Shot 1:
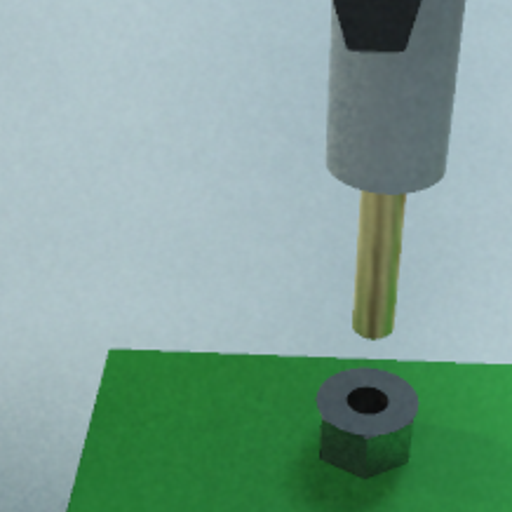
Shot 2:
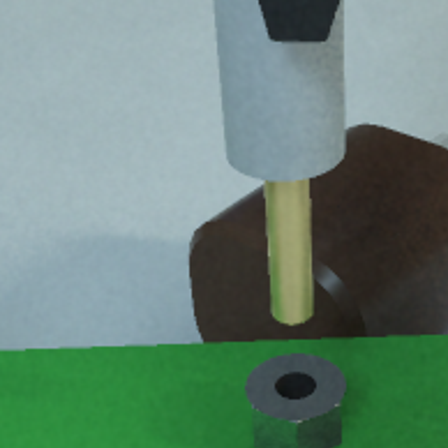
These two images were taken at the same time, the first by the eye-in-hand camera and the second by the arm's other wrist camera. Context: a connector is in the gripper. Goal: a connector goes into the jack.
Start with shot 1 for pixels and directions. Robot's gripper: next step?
It's lined up and straight, so guide it straight in.
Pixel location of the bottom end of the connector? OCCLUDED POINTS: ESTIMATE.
(372,331)
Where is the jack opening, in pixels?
(367,400)
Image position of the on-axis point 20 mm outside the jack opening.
(380,230)
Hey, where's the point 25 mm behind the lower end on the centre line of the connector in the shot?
(391,86)
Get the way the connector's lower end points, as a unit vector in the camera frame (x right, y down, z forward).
[-0.06, 0.77, 0.63]
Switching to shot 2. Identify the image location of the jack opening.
(295,385)
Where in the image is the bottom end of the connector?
(292,316)
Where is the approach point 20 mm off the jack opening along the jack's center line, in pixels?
(287,218)
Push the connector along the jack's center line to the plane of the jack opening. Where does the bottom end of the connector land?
(295,385)
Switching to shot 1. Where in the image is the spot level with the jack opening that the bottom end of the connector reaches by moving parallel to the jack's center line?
(367,401)
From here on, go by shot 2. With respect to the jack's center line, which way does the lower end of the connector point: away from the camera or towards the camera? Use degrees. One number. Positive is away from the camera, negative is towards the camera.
0
